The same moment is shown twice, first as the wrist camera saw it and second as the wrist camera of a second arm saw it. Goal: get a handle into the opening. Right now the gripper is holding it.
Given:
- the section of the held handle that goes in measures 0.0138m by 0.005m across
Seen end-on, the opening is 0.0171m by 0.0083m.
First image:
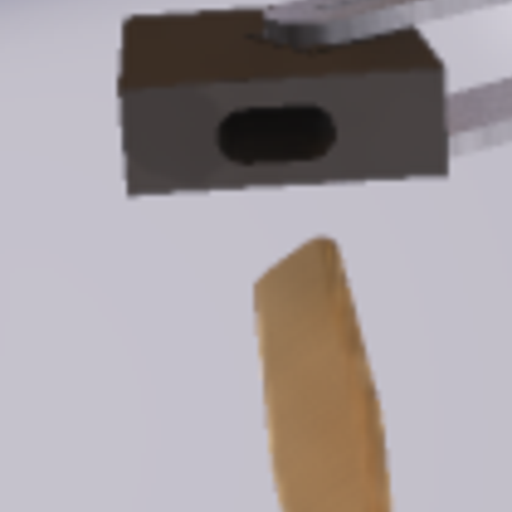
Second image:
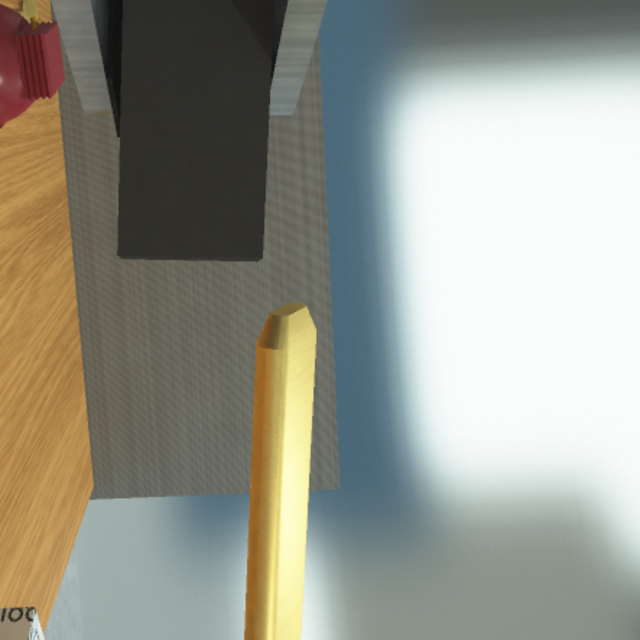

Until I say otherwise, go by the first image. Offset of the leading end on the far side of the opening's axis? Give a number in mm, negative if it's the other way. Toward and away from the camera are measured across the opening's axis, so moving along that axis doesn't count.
15
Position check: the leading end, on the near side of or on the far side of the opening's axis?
Far side
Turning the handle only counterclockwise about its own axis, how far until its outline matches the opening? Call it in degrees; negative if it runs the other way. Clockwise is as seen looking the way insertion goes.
-34
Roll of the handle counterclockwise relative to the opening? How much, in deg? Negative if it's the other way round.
34
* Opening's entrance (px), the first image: (276, 134)
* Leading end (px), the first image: (294, 262)
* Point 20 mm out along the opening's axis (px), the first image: (286, 172)
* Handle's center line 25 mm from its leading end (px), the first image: (306, 326)
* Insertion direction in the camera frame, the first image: [0.11, -0.40, 0.91]
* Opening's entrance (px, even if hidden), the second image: (181, 227)
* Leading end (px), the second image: (288, 309)
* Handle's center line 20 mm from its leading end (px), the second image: (282, 442)
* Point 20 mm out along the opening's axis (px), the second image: (177, 364)
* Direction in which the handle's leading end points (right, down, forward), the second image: [0.03, -0.99, -0.14]
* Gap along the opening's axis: 11 mm
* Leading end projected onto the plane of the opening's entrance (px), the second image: (292, 230)
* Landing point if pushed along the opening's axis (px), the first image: (289, 238)
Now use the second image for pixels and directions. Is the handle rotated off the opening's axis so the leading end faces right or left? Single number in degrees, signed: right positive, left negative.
0
